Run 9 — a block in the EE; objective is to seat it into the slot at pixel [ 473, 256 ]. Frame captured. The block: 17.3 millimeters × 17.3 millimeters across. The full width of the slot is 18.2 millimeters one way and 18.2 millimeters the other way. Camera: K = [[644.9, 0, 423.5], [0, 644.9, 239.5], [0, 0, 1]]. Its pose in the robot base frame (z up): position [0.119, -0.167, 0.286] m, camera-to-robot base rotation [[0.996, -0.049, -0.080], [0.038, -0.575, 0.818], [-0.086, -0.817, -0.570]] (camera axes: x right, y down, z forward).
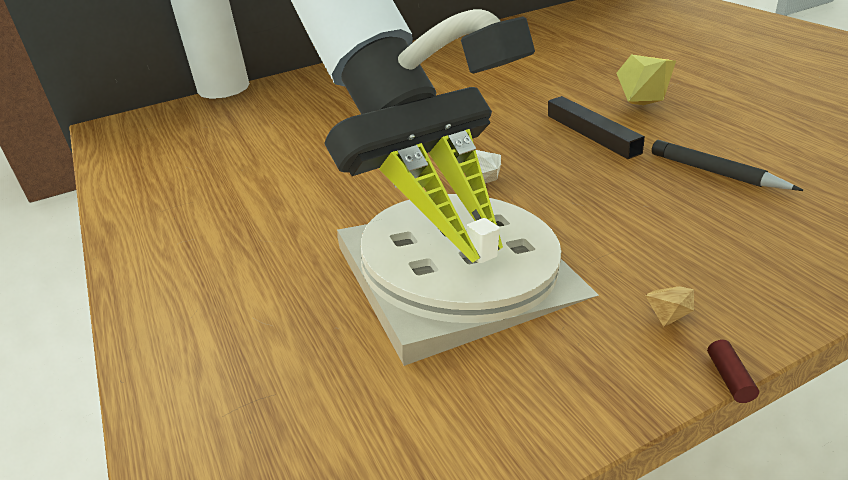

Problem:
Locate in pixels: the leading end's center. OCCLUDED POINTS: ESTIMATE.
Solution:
(481, 254)

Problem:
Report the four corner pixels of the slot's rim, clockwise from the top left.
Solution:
(457, 252), (478, 247), (489, 260), (467, 264)

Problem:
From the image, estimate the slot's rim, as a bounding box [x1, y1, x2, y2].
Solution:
[457, 247, 489, 264]

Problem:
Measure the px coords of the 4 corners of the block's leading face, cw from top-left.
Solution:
(463, 252), (482, 245), (498, 256), (479, 264)

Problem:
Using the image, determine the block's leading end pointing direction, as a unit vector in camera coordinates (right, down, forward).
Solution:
[-0.02, 0.84, 0.54]

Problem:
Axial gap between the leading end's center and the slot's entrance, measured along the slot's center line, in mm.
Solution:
17.7 mm

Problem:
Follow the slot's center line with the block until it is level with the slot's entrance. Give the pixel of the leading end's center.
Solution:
(479, 275)

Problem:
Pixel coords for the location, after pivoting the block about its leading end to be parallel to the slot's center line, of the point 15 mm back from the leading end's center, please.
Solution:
(482, 236)

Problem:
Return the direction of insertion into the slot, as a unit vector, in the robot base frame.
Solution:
[-0.11, -0.05, -0.99]

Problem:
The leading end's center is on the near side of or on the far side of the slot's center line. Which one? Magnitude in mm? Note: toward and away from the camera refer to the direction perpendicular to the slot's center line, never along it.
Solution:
24.0 mm to the near side

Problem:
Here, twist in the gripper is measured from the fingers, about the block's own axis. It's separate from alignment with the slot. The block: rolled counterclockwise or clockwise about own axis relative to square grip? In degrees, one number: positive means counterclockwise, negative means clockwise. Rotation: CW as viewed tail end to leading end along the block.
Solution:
-4

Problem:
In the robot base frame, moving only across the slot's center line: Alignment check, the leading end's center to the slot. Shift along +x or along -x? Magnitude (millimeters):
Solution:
3.8 mm -x

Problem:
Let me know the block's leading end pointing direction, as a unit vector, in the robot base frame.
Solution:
[-0.10, -0.05, -0.99]

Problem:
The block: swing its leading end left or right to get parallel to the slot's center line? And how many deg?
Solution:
0 degrees

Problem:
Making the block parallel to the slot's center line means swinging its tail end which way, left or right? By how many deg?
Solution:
0 degrees

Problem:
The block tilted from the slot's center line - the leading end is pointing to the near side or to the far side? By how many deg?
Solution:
0 degrees

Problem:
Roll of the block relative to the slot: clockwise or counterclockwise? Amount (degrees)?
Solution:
14 degrees counterclockwise

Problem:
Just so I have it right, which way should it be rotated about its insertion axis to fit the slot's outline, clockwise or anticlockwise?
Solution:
Clockwise

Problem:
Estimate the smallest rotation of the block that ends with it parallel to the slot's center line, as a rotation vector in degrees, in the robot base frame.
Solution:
[0, 0, 0]

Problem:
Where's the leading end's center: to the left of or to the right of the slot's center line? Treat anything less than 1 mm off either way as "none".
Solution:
right

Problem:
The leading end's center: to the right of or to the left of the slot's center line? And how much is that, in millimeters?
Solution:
5.6 mm right
